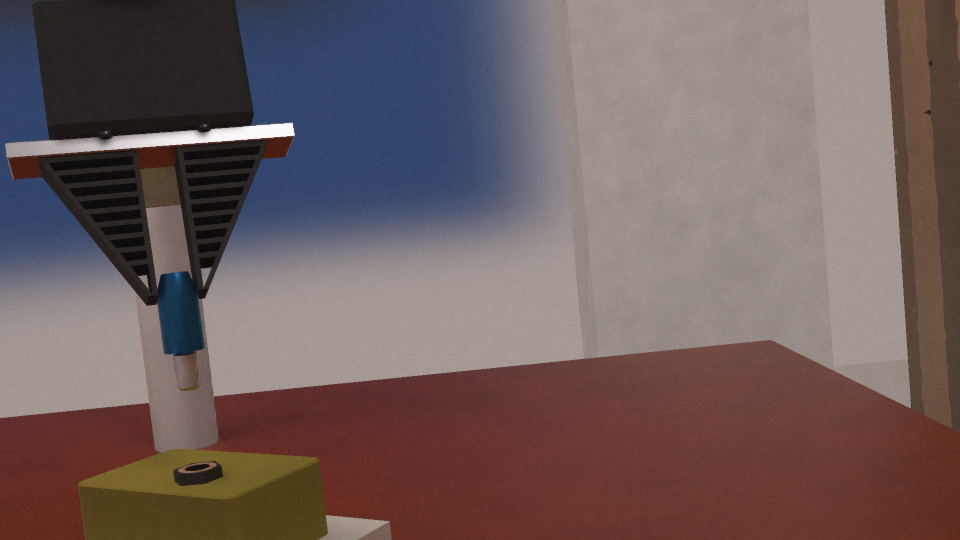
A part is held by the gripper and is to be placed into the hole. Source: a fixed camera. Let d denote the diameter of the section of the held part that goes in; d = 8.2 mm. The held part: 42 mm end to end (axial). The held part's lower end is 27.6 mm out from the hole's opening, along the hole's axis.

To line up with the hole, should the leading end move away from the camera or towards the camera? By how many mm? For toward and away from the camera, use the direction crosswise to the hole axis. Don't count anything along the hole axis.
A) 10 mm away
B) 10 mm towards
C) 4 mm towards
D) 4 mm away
C
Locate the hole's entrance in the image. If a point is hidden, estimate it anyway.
(197, 467)
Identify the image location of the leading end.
(189, 389)
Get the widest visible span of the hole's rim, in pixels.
26 px
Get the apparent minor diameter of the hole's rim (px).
6 px
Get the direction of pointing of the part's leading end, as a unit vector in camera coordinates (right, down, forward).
[0.11, 0.99, 0.06]
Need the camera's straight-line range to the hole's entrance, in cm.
39.4 cm
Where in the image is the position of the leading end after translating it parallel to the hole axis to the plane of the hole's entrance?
(198, 464)
